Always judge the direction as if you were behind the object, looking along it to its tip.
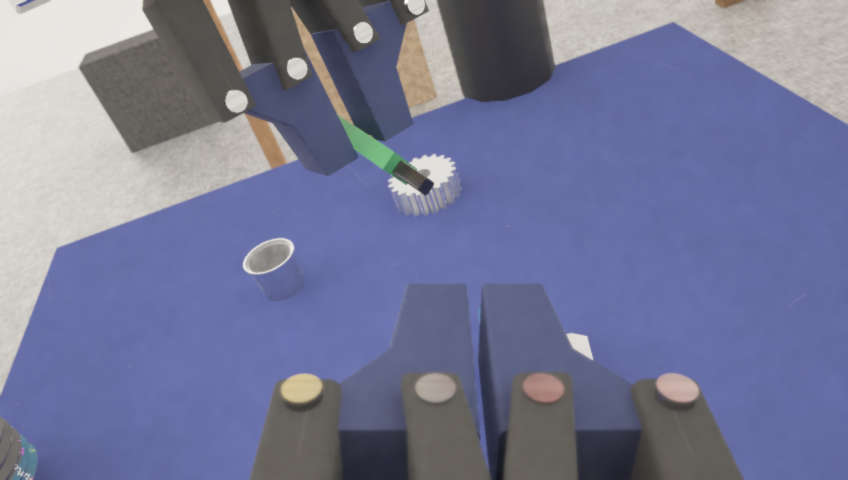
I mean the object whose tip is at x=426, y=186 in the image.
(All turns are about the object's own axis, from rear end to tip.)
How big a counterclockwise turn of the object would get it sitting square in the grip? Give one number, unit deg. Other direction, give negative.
30
